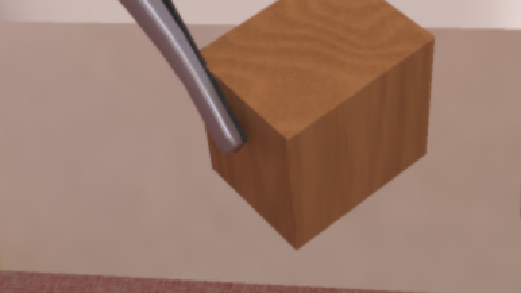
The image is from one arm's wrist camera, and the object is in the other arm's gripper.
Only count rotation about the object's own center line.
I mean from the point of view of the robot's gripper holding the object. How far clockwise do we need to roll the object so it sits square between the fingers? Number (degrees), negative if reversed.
-24
